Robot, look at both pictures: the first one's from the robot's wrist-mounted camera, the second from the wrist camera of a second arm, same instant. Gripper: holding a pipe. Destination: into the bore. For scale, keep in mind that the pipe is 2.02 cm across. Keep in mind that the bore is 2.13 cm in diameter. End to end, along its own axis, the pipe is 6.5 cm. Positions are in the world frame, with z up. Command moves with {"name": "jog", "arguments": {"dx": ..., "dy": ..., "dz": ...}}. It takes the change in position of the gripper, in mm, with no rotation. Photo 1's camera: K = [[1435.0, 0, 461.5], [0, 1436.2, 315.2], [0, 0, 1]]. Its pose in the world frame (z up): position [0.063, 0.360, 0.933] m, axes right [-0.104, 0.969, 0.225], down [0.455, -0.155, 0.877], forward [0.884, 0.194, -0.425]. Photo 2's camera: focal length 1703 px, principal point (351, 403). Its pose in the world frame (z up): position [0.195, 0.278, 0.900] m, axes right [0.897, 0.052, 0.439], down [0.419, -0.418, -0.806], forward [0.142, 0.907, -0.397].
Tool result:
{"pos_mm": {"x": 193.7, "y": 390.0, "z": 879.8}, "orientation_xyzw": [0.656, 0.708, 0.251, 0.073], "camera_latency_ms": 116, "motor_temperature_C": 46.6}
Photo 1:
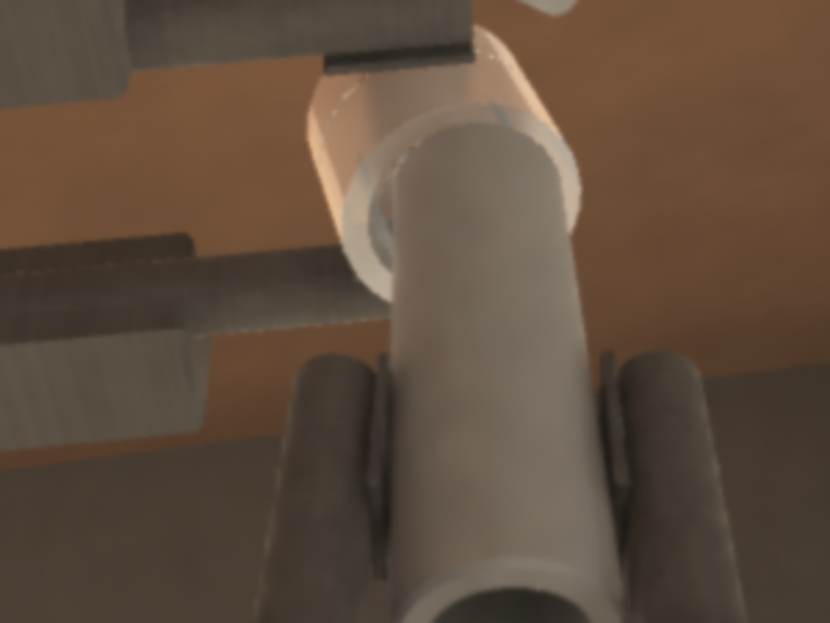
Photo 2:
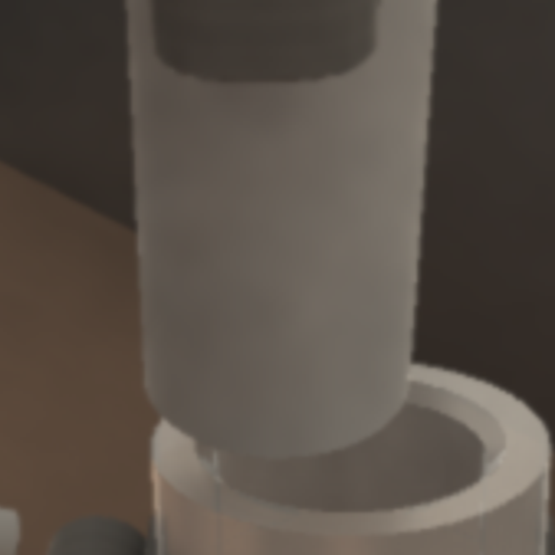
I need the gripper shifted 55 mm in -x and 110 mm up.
{"name": "jog", "arguments": {"dx": -55.0, "dy": 0.0, "dz": 110.0}}

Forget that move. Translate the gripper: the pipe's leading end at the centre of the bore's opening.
{"name": "jog", "arguments": {"dx": 7.3, "dy": -0.5, "dz": -2.1}}
